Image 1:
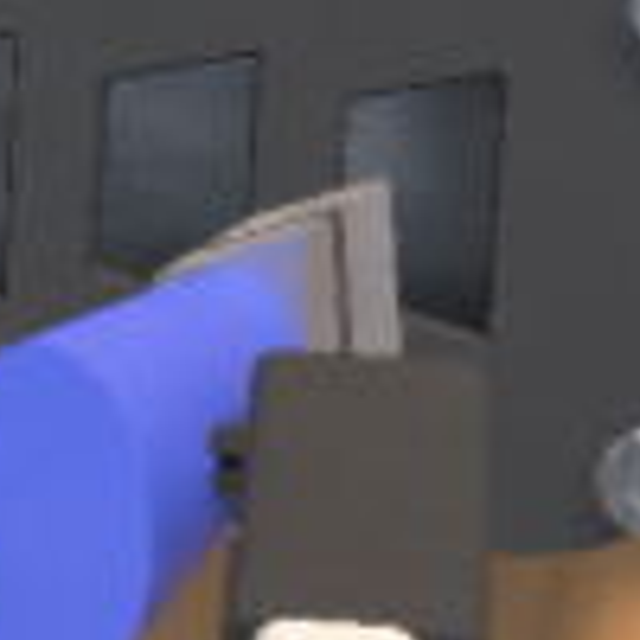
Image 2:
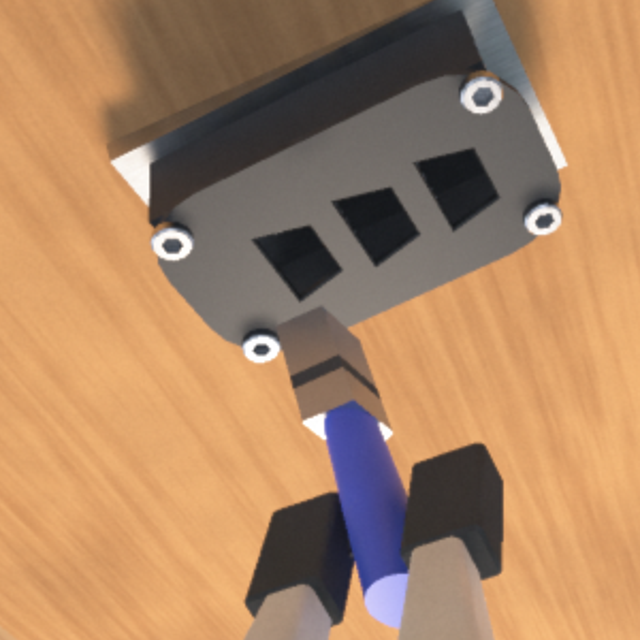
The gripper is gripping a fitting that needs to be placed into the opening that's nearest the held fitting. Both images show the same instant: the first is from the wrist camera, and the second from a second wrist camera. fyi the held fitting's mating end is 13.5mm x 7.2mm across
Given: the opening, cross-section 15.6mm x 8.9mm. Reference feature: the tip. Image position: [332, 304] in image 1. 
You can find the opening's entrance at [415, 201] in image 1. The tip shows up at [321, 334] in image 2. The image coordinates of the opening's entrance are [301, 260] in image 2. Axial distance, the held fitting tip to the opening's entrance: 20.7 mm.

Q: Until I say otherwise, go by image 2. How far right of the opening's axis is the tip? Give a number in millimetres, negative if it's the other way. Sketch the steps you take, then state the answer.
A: Tip at [321, 334], opening at [301, 260]
Gap along the axis ≈ 20.7 mm
Pushed straight in, it lands at [308, 245]
Its miss has a component of 8.4 px right
Scale that way ≈ 6.15 px/mm
Offset = 8.4 / 6.15 = 1.4 mm
Answer: 1.4

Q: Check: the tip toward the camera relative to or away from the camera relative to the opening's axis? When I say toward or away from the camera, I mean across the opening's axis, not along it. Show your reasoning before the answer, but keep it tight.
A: Tip at [321, 334], opening at [301, 260]
Gap along the axis ≈ 20.7 mm
Pushed straight in, it lands at [308, 245]
Its miss has a component of 13.0 px toward the camera
Scale that way ≈ 4.67 px/mm
Offset = 13.0 / 4.67 = 2.8 mm
Answer: toward

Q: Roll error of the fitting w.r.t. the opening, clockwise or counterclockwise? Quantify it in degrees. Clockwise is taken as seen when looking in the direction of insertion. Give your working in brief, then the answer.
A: Across its tip, its midline runs from [303, 347] to [339, 321]
Matched to the opening, that would run from [301, 345] to [341, 323]
So it's rolled about 8° counterclockwise
Answer: counterclockwise, 8°

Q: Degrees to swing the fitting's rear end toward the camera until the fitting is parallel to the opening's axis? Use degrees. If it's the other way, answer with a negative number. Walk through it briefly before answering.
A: Tip at [321, 334]
30 mm back along its center line: [370, 485]
If it were straight, that would be at [345, 494]
The difference has a component of 3.5 px toward the camera
At about 4.68 px/mm, that's 3.5 / 4.68 = 0.7 mm
Its rear end leans asin(0.7 / 30) = 1° that way, so its tip points away from the camera
Answer: -1

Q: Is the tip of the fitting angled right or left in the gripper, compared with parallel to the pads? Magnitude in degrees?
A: left, 12°
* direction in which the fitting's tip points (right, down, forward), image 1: [0.25, -0.05, 0.97]
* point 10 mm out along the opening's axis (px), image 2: [307, 301]
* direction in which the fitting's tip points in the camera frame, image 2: [-0.28, -0.65, 0.71]
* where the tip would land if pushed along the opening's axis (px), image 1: [374, 232]

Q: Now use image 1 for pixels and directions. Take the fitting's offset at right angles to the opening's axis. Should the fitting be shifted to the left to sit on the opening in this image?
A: No

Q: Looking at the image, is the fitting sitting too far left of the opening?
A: Yes
